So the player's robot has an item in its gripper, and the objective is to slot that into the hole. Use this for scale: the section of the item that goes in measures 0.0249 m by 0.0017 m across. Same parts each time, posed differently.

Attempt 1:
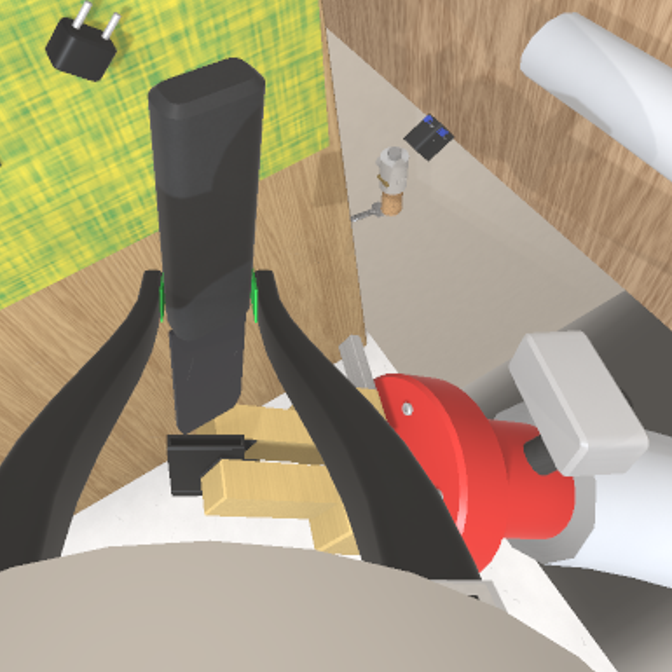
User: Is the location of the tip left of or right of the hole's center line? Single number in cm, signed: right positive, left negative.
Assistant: 0.14
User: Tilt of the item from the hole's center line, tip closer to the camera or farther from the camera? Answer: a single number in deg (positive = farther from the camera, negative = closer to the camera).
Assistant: 0
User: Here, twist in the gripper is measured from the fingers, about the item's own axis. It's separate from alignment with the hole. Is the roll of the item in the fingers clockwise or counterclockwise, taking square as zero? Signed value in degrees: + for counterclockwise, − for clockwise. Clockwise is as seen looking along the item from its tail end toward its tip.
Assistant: 30
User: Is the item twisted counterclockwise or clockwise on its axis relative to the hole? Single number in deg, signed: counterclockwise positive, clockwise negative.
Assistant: 30
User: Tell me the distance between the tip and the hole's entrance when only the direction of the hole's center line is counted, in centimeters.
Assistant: 1.43 cm

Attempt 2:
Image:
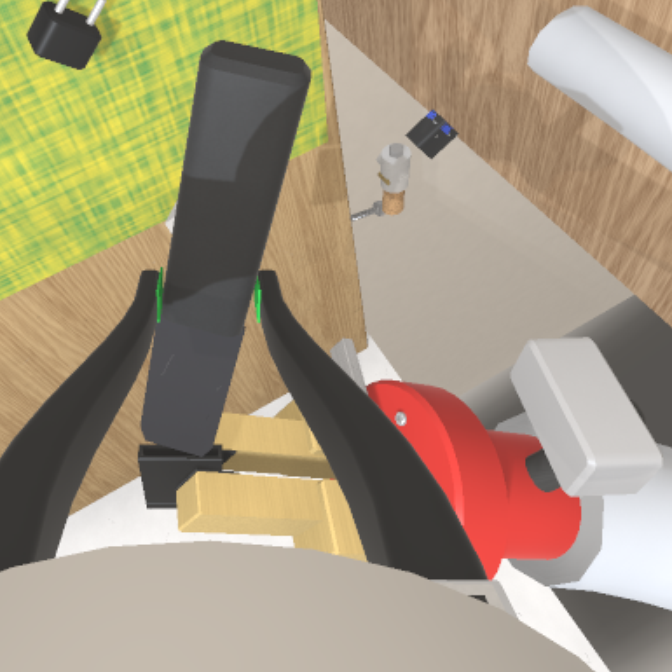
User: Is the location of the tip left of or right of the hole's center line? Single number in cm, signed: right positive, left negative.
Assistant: -0.20
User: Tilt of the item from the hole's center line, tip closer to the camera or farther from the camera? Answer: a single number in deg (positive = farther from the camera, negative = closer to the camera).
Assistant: -7
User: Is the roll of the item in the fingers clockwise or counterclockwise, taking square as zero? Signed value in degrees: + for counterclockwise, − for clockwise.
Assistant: -11
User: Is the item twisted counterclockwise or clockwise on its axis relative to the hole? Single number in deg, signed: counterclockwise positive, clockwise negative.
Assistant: -12
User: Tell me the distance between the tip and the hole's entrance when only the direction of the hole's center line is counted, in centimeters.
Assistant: 0.17 cm

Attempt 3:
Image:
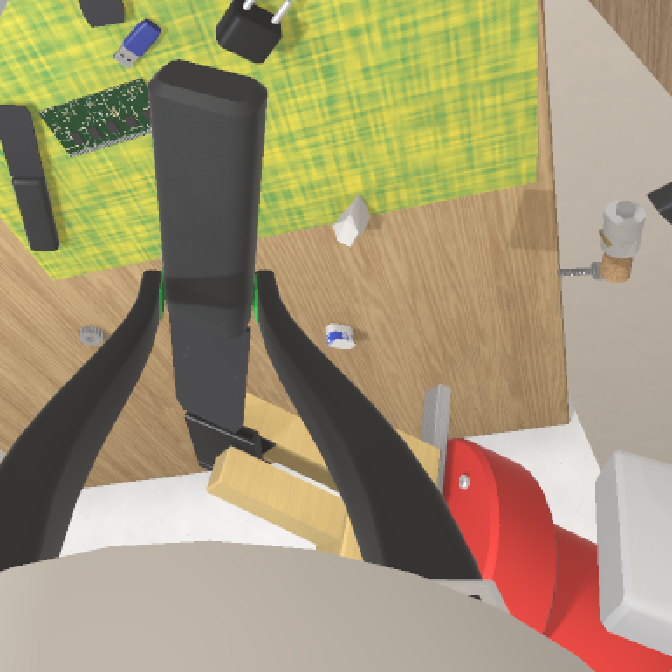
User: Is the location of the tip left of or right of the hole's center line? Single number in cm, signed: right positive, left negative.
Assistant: -0.38
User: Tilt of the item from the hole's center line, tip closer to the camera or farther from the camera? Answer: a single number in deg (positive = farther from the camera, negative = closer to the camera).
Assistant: 2
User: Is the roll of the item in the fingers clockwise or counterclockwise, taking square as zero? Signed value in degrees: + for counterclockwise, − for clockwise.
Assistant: -24
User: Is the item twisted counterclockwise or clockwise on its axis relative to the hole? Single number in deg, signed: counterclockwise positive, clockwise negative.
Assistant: 0
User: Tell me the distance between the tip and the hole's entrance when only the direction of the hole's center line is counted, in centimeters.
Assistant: 1.52 cm

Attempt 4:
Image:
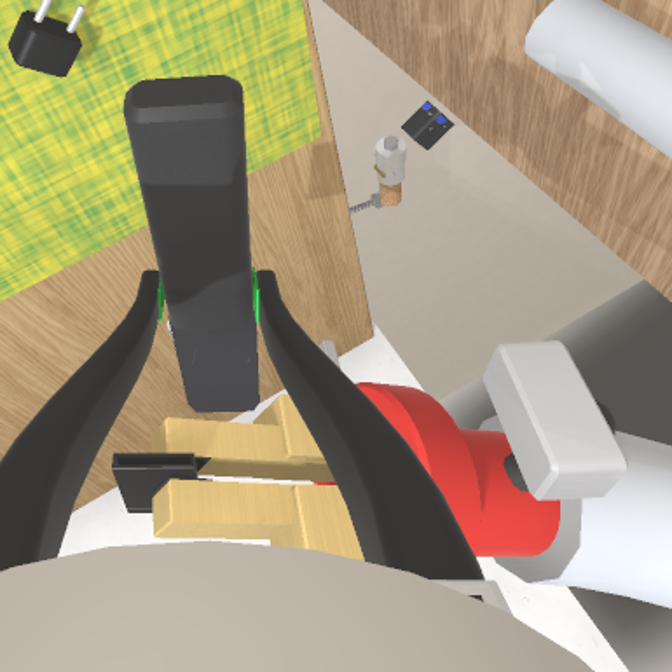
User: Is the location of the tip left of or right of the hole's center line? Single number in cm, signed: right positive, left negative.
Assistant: 2.73
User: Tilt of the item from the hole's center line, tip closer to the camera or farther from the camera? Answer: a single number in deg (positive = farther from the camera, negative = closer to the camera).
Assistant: 1
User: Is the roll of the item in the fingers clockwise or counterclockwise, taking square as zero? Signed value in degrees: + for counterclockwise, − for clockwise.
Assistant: 0
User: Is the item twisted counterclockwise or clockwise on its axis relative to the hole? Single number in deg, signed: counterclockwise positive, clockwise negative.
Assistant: 0
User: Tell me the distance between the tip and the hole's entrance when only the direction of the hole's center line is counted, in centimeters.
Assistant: 0.48 cm

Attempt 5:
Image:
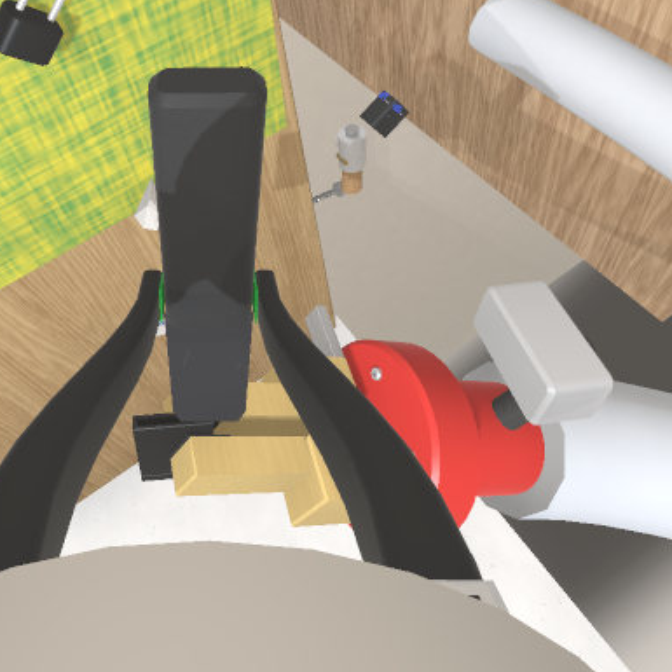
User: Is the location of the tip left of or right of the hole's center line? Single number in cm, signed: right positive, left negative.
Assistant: 1.28
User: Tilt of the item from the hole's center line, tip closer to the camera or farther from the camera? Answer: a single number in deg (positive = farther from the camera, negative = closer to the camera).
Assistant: 0
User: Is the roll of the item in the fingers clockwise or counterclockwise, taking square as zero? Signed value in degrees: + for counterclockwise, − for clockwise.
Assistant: 0
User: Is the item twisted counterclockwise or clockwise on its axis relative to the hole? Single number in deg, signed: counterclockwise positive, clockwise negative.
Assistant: -5
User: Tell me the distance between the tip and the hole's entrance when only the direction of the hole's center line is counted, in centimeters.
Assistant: 0.02 cm

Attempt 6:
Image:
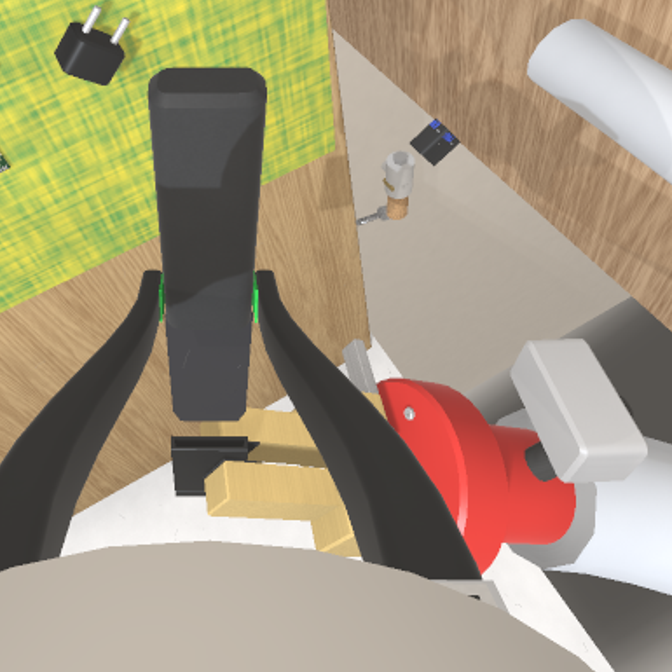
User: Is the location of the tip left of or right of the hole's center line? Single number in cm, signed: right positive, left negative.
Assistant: 0.00
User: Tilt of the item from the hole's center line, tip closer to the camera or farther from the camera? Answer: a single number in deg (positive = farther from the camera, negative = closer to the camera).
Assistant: 0
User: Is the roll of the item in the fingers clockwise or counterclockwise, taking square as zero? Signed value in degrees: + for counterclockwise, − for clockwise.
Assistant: 0
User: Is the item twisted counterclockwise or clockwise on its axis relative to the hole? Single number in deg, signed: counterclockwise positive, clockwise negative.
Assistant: 0
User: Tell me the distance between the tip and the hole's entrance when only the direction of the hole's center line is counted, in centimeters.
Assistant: 1.86 cm

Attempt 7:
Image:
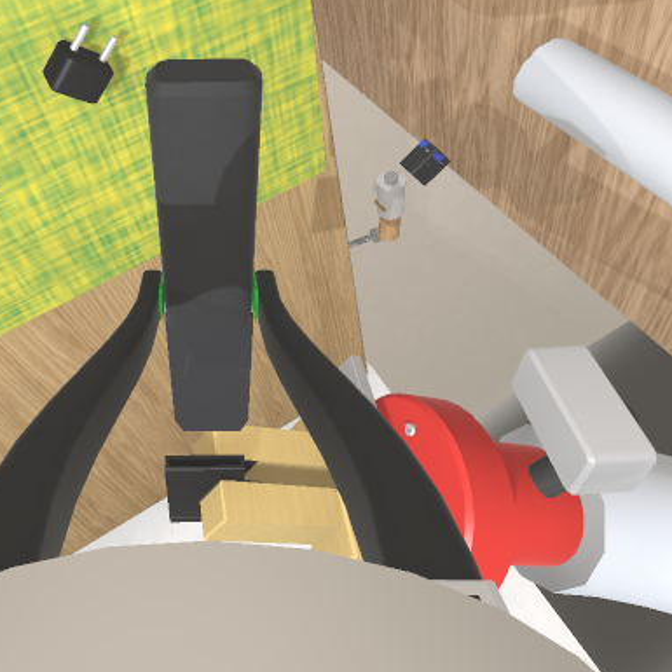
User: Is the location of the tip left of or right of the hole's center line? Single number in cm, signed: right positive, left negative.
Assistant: 0.26
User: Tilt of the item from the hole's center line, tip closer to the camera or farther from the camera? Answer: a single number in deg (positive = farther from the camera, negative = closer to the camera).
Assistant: 0
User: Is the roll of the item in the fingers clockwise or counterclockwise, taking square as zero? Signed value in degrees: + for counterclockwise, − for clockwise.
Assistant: 0
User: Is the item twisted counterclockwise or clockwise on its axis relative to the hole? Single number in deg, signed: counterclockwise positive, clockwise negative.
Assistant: -1
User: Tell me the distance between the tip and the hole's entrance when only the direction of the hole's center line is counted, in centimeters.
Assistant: 1.48 cm

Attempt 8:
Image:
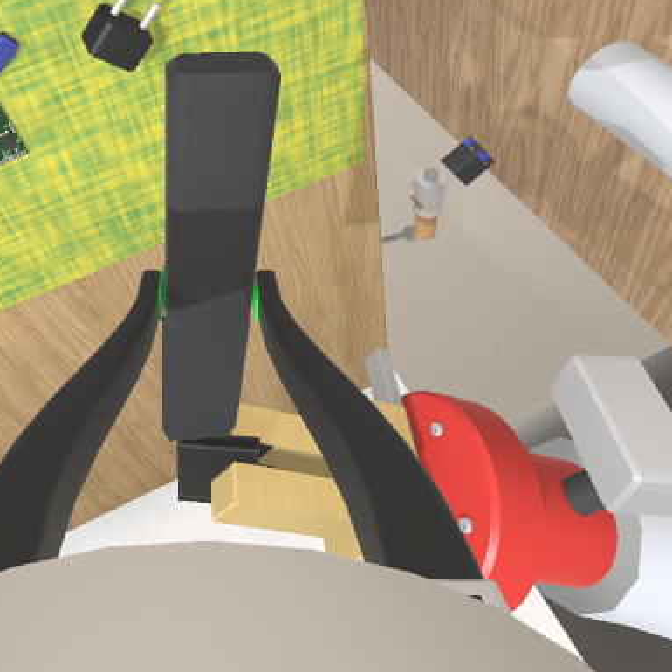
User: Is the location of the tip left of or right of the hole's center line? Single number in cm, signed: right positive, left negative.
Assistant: -0.70
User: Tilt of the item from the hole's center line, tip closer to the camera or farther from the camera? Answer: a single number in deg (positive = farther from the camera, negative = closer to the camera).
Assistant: -3
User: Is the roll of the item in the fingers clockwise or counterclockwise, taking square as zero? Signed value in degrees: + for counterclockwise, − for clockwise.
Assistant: 7
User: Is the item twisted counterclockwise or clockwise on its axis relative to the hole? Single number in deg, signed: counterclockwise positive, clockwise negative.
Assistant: 10
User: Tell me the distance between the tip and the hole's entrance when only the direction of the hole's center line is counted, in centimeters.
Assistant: 0.05 cm
